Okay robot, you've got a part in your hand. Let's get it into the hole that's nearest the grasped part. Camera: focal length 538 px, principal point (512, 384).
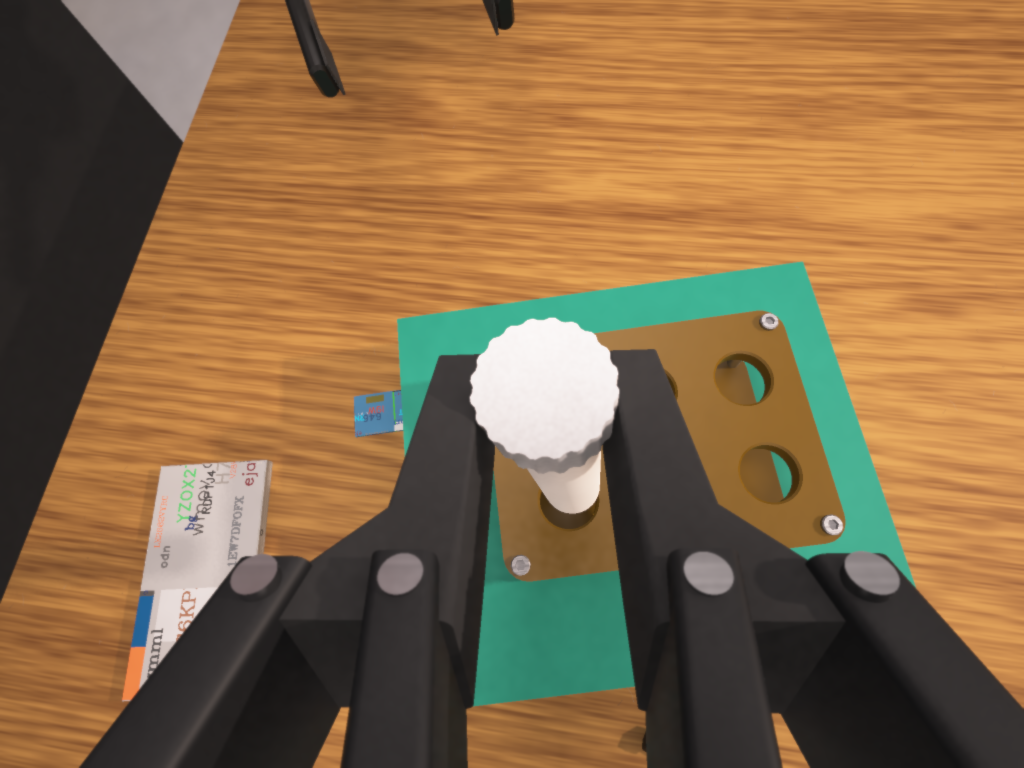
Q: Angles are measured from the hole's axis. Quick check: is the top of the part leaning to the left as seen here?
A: Yes.

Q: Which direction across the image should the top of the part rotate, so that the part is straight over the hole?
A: Right

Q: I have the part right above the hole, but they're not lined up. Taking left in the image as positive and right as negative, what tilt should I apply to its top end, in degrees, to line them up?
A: -4°

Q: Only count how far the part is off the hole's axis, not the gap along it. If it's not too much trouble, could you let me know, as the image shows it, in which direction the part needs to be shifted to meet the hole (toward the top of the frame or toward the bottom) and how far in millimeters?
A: Toward the bottom of the frame, 1 mm

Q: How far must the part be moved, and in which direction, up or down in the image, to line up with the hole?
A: 1 mm down
